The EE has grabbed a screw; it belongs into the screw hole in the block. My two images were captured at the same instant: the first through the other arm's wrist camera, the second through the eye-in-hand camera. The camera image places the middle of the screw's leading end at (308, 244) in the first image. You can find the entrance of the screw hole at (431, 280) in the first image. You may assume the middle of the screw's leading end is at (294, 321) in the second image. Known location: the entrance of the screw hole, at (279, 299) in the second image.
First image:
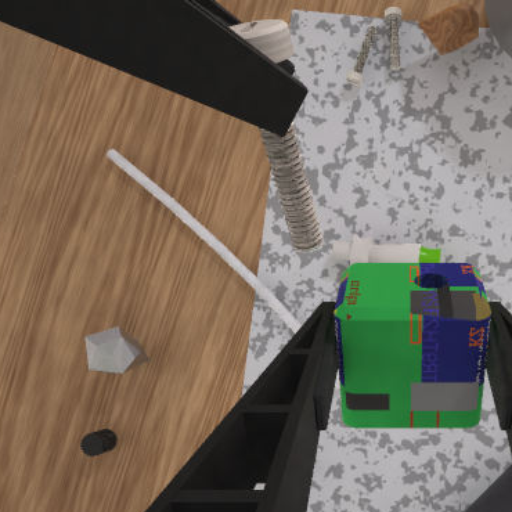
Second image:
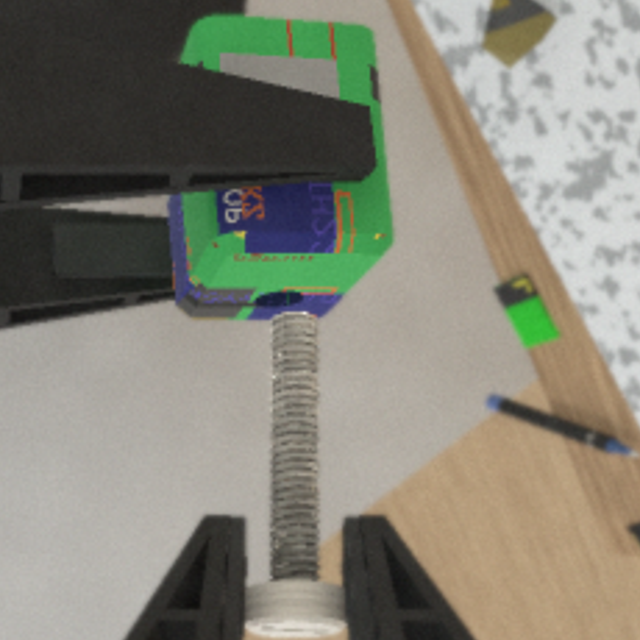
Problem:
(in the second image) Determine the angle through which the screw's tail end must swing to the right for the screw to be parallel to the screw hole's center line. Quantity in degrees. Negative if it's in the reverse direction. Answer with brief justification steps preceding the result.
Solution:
Tip at (294, 321)
30 mm back along its center line: (295, 567)
If it were straight, that would be at (317, 572)
The difference has a component of 21.9 px to the left
At about 8.69 px/mm, that's 21.9 / 8.69 = 2.5 mm
Its tail end leans asin(2.5 / 30) = 5° that way, so its tip points to the right
=> 5
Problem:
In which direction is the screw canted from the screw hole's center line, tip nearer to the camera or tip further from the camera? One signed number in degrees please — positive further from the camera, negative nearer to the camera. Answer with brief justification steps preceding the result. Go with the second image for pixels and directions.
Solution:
If it were straight, the screw would be seen about 74° from end-on
It's seen about 64° from end-on
Its tail end leans 74 - 64 = 10° nearer to the camera, so its tip points further from the camera
=> 10
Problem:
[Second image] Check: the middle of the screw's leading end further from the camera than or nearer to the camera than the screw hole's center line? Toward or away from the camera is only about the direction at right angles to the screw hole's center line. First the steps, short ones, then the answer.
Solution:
The second image: tip at (294, 321), screw hole at (279, 299)
The first image: tip at (308, 244), screw hole at (431, 280)
Let g be the gap along the axis, d the offset away from the second image's camera, and s the offset to the right in the second image
s ≈ 1.6 mm
In the second image it looks 2.7 mm out along the axis: 0.95 g + 0.3 d = 2.7
In the first image it looks -23.7 mm across the axis (right is positive): 0.93 d - 0.36 s = -23.7
Solving: g = 10.7 mm, d = -24.9 mm
=> nearer
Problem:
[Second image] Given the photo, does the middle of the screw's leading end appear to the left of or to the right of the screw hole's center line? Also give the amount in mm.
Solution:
1.6 mm right
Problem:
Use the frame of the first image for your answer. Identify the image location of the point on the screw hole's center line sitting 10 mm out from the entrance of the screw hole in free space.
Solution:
(432, 236)
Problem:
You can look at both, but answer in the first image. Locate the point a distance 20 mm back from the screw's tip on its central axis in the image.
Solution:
(280, 141)
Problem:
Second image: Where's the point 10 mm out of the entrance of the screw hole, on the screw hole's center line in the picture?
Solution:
(285, 368)
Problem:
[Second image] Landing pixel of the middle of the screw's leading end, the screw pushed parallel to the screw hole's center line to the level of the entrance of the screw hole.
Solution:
(286, 233)
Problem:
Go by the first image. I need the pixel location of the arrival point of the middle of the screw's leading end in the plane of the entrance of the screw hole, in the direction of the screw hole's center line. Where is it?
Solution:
(313, 293)
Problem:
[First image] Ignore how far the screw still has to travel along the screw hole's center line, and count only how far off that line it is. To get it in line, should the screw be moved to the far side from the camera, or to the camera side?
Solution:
To the far side from the camera, 4.5 mm.
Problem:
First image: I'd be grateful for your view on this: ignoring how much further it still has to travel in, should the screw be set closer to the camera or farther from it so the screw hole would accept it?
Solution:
farther
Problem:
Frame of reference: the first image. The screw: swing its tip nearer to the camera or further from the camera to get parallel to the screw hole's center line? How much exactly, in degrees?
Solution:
7 deg nearer
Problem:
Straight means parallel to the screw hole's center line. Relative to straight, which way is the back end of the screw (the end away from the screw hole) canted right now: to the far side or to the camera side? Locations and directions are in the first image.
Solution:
Camera side
